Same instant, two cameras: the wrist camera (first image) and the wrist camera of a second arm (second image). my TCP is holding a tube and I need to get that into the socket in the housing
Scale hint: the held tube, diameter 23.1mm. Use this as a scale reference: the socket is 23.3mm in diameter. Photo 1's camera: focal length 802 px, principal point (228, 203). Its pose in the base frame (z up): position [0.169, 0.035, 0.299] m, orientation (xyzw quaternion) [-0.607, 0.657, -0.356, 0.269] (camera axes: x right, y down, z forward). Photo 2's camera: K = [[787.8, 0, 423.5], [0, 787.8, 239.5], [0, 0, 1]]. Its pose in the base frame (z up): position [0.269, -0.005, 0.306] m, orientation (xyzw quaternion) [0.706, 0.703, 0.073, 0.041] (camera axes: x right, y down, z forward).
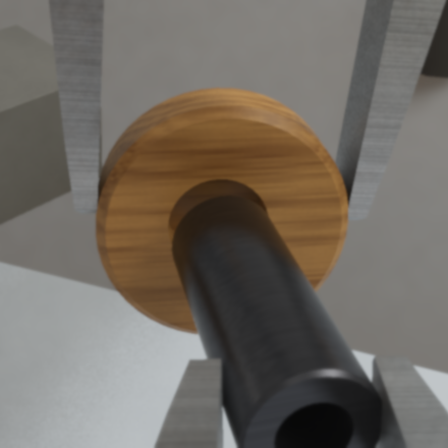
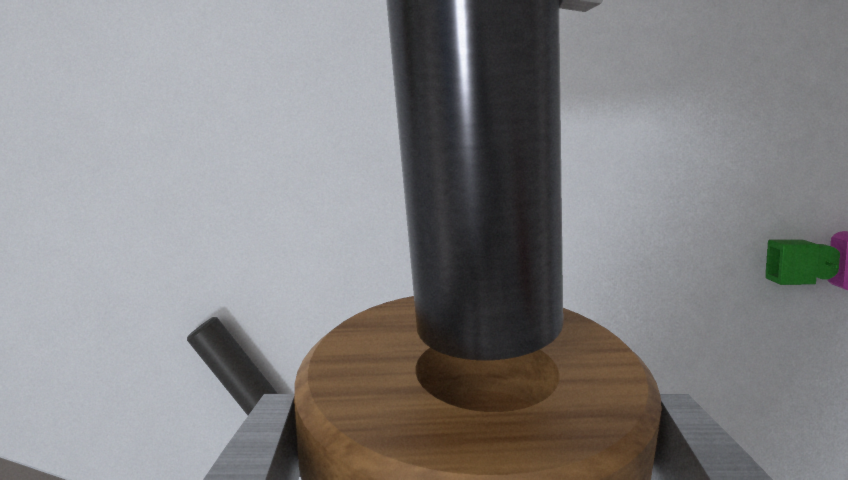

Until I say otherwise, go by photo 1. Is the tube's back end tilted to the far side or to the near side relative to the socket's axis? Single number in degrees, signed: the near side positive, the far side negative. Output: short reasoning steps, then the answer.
Tip at (223, 243)
50 mm back along its center line: (289, 383)
If it were straight, that would be at (263, 382)
The difference has a component of 8.1 px to the far side
At about 4.93 px/mm, that's 8.1 / 4.93 = 1.6 mm
Its back end leans asin(1.6 / 50) = 2° that way, so its tip points to the near side
Final answer: -2

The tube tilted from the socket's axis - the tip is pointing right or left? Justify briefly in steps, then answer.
Tip at (223, 243)
50 mm back along its center line: (289, 383)
If it were straight, that would be at (263, 382)
The difference has a component of 25.2 px right
At about 6.13 px/mm, that's 25.2 / 6.13 = 4.1 mm
Its back end leans asin(4.1 / 50) = 5° that way, so its tip points left
Final answer: Left

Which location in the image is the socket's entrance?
(218, 226)

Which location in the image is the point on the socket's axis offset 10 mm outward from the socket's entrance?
(224, 246)

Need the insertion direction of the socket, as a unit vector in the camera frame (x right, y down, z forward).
[-0.13, -0.41, 0.90]

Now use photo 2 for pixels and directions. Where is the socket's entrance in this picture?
(487, 370)

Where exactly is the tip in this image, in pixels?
(489, 322)

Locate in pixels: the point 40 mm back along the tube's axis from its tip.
(475, 67)

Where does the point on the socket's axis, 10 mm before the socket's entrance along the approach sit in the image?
(489, 315)

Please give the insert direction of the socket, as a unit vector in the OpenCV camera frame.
[-0.01, 0.92, 0.38]

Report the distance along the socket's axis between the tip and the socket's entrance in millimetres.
8.8 mm

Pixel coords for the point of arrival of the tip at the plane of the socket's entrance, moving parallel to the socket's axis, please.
(487, 370)

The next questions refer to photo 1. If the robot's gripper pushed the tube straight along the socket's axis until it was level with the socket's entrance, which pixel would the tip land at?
(218, 226)
